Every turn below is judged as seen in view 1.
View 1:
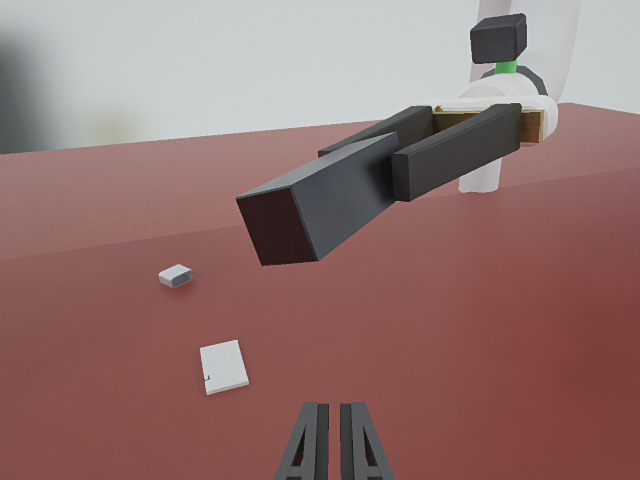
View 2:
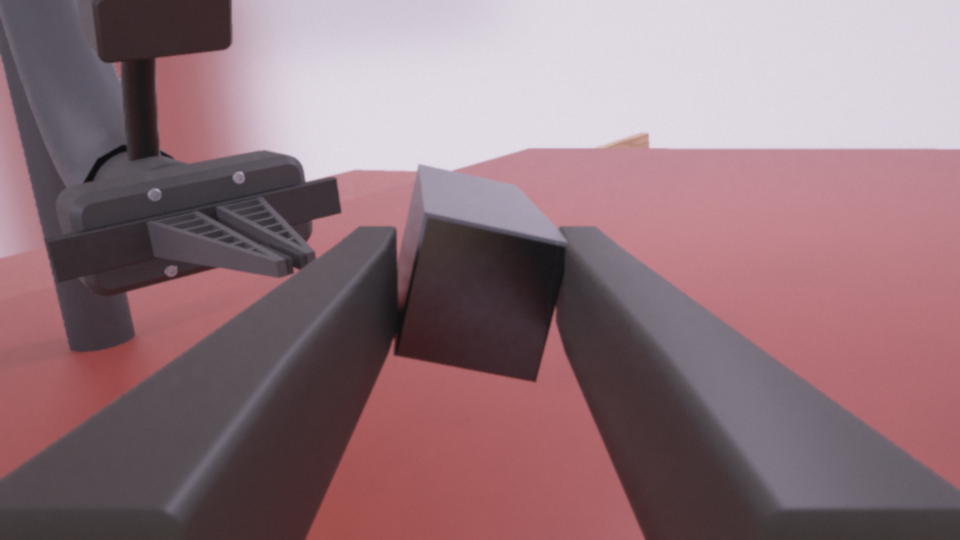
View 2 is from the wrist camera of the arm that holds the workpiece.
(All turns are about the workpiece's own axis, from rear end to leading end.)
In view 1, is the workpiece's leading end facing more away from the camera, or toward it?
Toward
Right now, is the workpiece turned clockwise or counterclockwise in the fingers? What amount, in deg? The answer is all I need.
13° counterclockwise
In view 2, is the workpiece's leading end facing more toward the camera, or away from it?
Away
